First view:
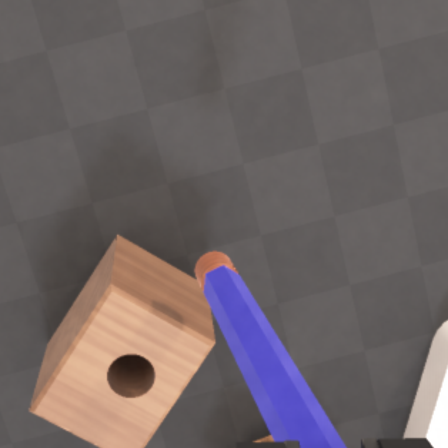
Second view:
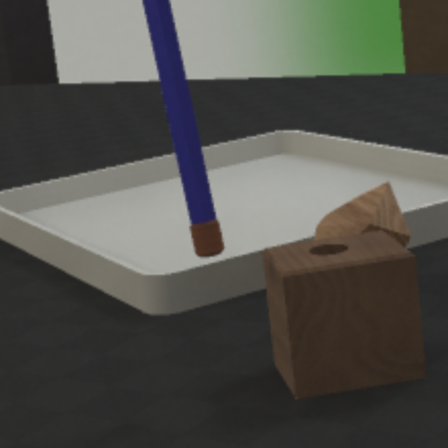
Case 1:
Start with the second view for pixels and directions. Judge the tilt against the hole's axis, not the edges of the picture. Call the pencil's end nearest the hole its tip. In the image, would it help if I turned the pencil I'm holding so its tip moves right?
No

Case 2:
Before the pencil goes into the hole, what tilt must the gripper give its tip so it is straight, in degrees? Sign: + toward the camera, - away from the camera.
-5°

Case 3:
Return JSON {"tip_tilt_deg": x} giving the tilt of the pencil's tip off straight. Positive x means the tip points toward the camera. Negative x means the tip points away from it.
{"tip_tilt_deg": 5}

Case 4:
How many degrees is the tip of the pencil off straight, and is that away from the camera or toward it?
5°, toward the camera

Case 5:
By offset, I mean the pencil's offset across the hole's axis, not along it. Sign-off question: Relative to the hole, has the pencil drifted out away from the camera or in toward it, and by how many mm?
In toward the camera, 4.5 mm

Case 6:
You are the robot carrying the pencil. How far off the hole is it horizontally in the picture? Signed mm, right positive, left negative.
-31.6 mm
